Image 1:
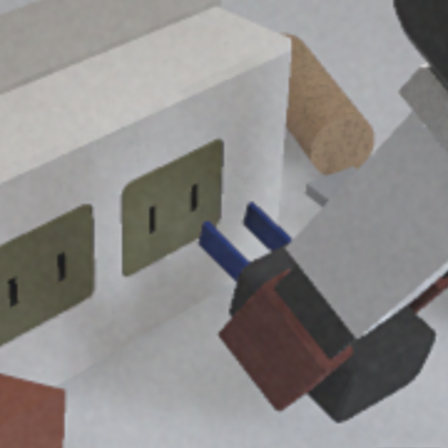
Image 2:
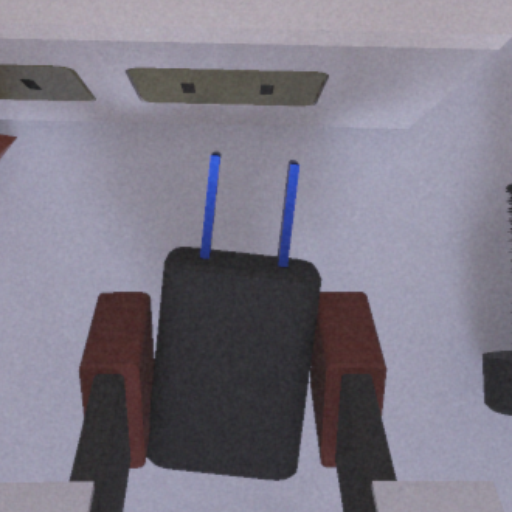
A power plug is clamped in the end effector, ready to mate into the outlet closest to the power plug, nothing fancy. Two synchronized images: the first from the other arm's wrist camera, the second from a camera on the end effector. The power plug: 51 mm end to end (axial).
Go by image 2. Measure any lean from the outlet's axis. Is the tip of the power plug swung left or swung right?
It's swung right.

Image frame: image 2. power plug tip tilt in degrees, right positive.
5.0

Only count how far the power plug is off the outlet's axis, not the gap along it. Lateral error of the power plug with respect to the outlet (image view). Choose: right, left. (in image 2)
Right

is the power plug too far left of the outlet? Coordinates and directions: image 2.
no

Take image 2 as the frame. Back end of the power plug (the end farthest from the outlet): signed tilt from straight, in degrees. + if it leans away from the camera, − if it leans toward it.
12.3°
